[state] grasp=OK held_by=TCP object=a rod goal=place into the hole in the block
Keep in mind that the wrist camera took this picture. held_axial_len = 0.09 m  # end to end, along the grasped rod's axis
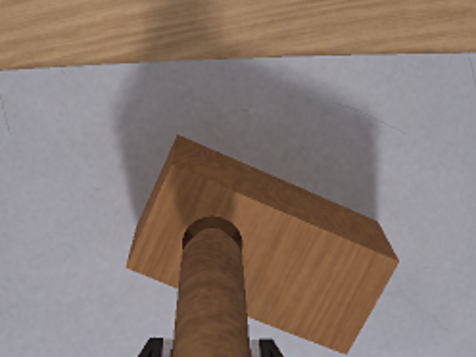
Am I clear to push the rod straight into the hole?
Yes. It's lined up and straight, so slide it straight in.
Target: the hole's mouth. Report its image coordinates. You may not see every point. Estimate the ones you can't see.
(212, 244)
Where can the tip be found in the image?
(212, 246)
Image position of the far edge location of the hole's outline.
(212, 272)
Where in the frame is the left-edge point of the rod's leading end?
(192, 246)
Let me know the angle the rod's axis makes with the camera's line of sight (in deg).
22
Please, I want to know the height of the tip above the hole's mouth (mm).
2.4
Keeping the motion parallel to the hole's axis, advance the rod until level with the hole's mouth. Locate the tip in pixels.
(212, 243)
